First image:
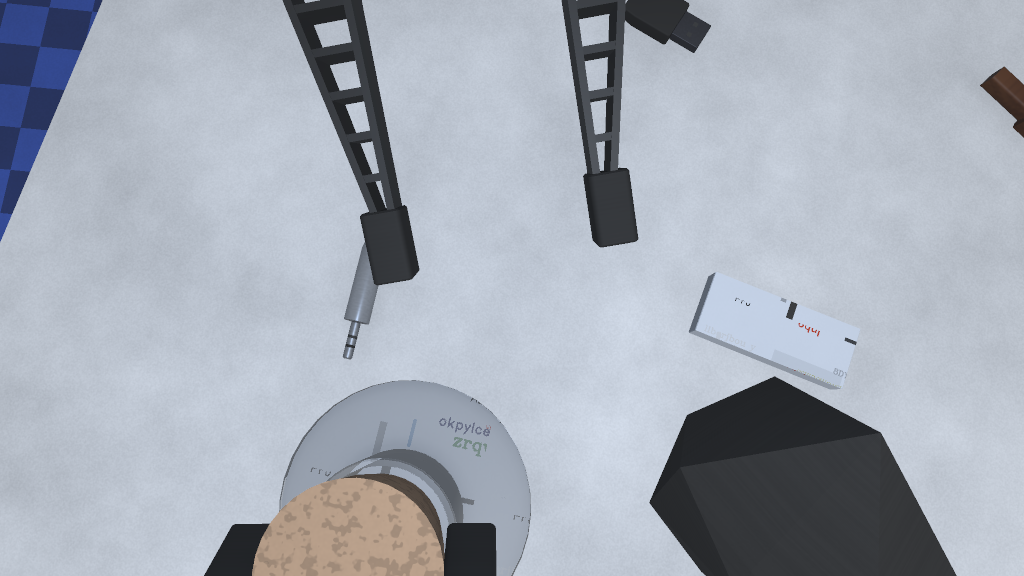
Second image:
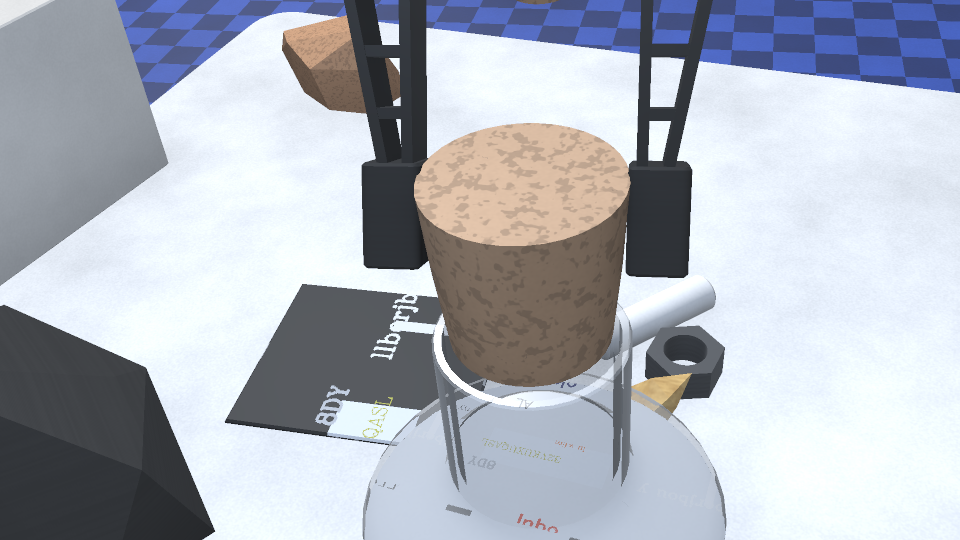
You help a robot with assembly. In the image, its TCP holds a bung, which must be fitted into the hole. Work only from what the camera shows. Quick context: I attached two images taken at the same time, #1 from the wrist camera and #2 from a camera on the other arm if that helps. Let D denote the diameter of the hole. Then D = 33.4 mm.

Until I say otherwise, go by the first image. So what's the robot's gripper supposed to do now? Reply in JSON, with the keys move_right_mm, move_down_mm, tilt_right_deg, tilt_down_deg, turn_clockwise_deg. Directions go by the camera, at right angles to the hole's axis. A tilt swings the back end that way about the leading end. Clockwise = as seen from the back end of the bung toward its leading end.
{"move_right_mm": 0.0, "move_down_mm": 0.1, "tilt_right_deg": 0, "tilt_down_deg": 0, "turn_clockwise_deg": 0}
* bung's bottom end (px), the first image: (377, 540)
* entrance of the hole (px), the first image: (378, 539)
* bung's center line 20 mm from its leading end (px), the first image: (361, 560)
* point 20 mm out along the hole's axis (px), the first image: (362, 558)
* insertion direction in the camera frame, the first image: [-0.02, 0.18, 0.98]
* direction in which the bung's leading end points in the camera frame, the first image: [-0.03, 0.17, 0.98]
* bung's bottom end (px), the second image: (530, 327)
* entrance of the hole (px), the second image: (531, 334)
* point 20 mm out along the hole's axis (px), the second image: (526, 249)
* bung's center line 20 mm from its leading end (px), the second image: (525, 241)
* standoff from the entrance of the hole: 1.8 mm
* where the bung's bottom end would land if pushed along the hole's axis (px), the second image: (531, 334)
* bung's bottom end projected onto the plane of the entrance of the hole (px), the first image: (378, 538)
